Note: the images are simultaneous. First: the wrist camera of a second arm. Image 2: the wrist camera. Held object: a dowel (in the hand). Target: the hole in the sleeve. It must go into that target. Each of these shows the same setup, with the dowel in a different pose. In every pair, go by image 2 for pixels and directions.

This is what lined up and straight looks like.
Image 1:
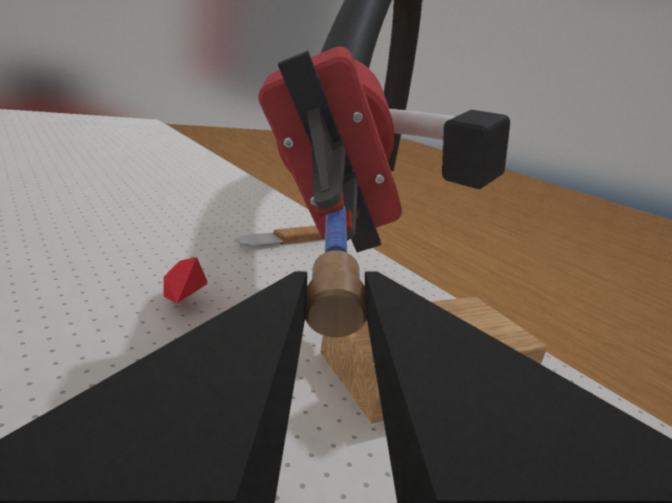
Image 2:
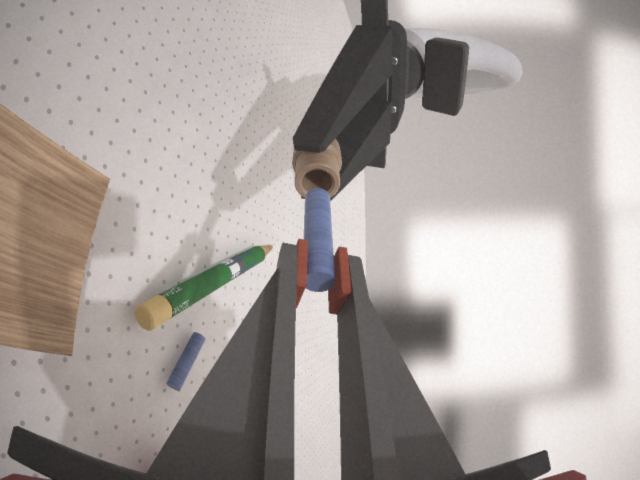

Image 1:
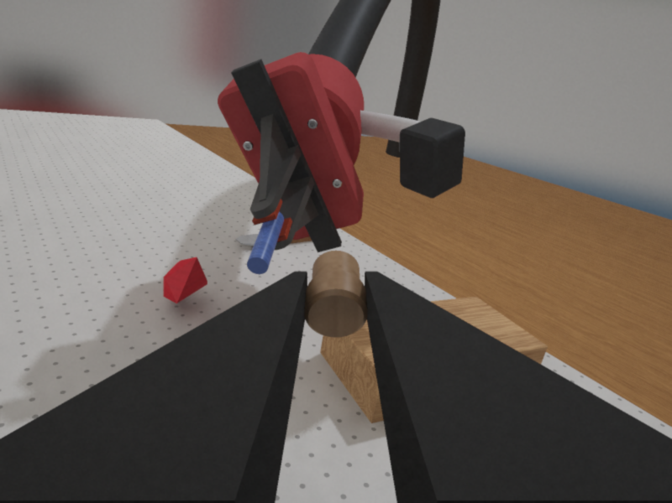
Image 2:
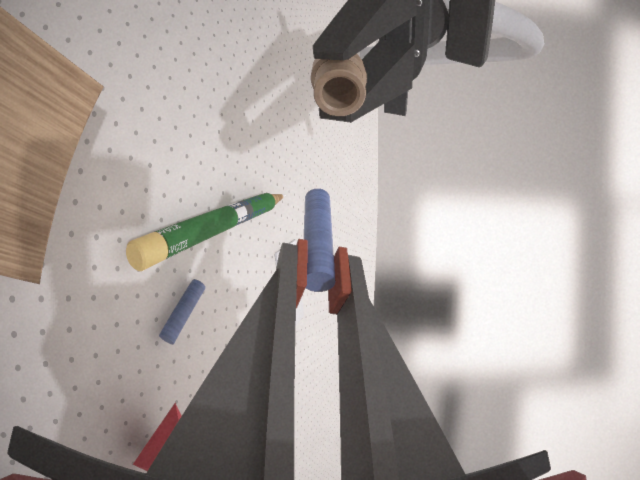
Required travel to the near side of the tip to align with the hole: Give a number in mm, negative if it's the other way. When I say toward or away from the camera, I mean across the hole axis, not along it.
+29.5
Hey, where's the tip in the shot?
(317, 198)
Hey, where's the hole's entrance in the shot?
(339, 94)
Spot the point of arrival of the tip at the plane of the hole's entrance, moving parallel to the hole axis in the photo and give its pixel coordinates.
(318, 171)
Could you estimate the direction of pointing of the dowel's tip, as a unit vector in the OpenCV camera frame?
[-0.01, -0.70, 0.71]

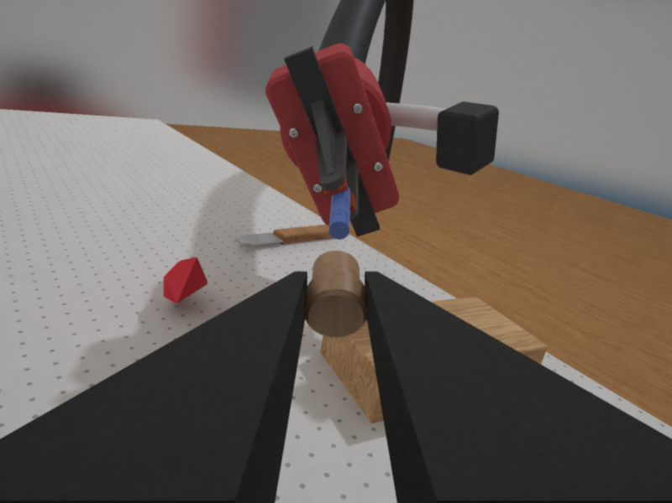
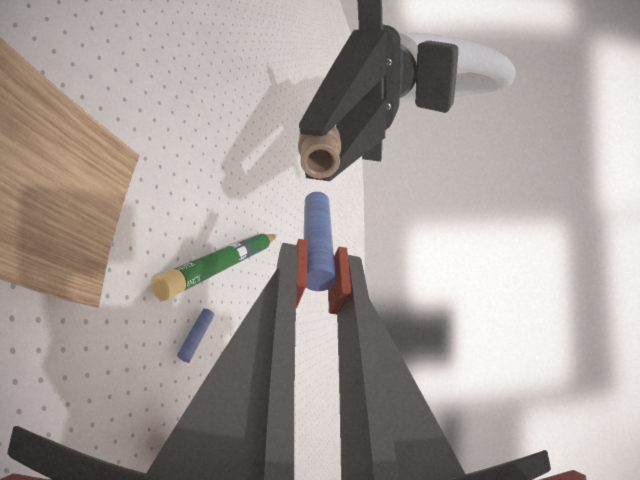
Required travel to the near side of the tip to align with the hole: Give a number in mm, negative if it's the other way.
-1.1
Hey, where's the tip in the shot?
(316, 201)
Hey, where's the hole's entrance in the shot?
(320, 162)
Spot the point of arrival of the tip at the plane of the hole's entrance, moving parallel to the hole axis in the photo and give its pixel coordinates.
(316, 159)
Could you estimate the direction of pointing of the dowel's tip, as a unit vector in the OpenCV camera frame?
[-0.02, -0.66, 0.75]
